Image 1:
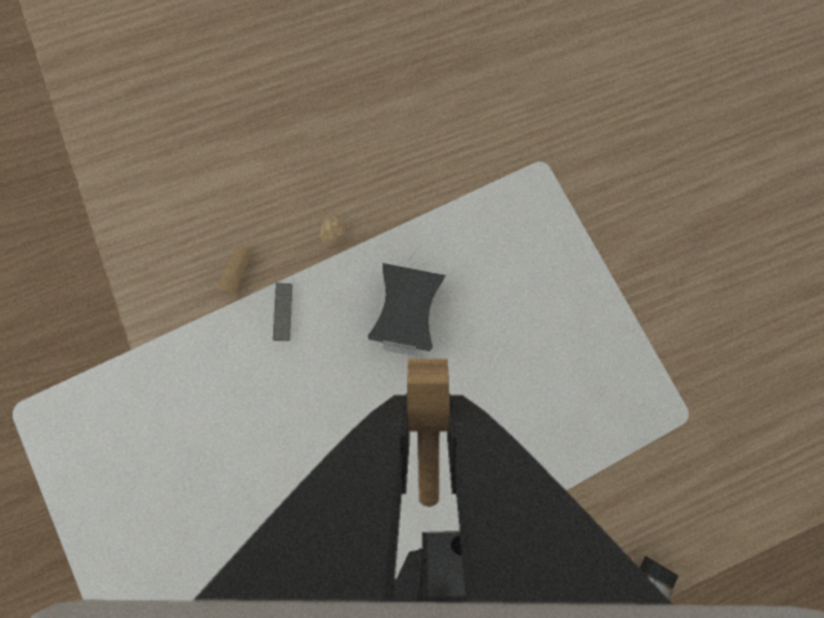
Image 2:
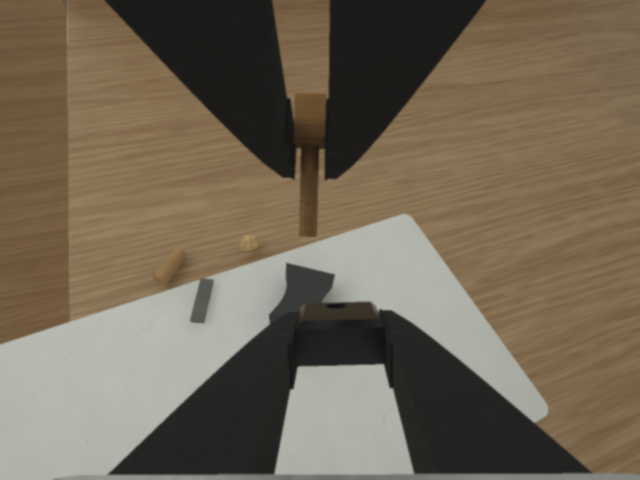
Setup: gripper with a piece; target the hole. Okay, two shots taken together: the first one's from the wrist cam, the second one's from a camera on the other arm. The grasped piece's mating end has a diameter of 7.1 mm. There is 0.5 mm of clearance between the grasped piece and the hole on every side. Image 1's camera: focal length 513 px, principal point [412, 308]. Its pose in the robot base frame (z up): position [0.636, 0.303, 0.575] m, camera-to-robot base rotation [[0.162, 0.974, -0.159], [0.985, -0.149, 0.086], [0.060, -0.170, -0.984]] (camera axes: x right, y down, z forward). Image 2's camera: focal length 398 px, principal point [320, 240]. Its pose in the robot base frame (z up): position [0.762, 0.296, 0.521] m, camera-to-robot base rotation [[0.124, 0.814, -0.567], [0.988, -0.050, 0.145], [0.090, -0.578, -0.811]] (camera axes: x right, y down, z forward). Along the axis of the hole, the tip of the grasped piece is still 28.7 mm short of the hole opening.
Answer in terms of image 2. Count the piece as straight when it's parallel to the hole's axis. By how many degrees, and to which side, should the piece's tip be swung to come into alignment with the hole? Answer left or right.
3 degrees, right

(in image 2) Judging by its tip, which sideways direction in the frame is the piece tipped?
Left

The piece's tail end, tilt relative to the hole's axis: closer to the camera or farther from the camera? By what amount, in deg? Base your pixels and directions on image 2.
farther, 2°

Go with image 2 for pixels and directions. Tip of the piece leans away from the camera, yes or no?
No
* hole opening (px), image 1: [461, 545]
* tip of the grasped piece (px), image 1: [428, 498]
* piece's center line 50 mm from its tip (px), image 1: [428, 379]
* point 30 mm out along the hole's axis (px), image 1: [458, 491]
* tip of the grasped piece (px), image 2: [307, 236]
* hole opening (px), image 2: [336, 305]
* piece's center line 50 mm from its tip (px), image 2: [311, 106]
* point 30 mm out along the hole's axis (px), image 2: [333, 231]
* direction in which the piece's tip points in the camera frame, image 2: [-0.03, 1.00, 0.07]
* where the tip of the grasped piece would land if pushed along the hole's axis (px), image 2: [310, 307]
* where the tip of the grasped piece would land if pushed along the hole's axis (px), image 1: [434, 549]

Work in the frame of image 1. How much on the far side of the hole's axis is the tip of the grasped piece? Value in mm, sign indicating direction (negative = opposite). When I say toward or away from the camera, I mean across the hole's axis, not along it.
-1.0

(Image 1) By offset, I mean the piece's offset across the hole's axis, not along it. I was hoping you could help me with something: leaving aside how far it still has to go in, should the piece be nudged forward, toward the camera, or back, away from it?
back
